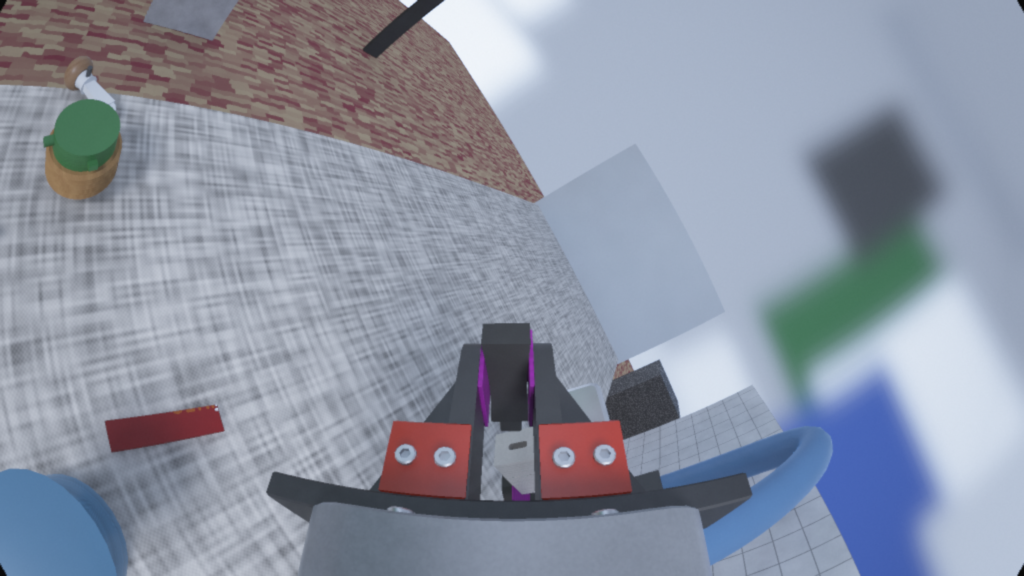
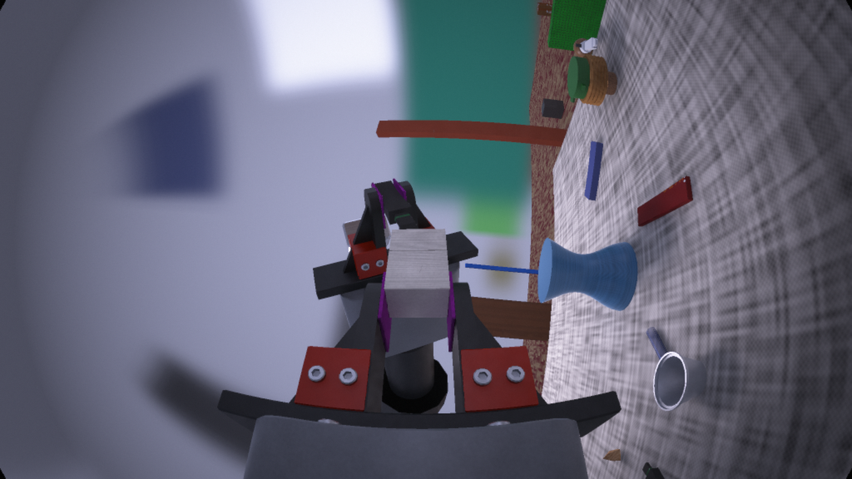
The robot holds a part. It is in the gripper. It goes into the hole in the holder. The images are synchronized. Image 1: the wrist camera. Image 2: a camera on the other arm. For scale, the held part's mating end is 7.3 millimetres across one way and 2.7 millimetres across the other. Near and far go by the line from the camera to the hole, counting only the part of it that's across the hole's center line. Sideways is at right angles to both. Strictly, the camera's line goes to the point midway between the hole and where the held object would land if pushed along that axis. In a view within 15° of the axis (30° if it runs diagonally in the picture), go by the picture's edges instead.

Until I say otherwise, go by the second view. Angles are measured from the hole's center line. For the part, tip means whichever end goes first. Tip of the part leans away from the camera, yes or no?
No
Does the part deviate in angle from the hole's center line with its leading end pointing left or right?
right
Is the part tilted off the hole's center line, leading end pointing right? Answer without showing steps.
yes
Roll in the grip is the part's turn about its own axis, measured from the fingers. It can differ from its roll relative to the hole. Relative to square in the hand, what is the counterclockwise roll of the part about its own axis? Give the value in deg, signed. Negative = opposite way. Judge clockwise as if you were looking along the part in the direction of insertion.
0.0
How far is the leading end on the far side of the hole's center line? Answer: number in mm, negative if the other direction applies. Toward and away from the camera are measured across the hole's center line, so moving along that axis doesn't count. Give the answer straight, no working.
4.8
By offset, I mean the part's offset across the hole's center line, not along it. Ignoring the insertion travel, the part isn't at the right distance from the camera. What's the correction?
Bring it closer to the camera.
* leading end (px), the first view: (511, 428)
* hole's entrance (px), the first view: (517, 445)
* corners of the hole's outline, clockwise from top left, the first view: (508, 444), (527, 440), (527, 446), (508, 450)
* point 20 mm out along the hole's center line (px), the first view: (495, 416)
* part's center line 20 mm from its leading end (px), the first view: (509, 395)
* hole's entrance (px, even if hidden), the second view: (419, 244)
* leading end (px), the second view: (408, 226)
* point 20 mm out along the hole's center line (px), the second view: (419, 214)
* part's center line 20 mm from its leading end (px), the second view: (395, 207)
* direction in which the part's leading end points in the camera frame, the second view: [0.37, 0.50, -0.78]
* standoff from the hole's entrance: 17.5 mm
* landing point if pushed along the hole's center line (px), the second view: (406, 253)
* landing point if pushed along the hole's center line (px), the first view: (530, 452)
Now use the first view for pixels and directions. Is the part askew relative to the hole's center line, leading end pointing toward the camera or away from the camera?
away
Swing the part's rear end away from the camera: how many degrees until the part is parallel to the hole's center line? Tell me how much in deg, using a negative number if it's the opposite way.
16.9
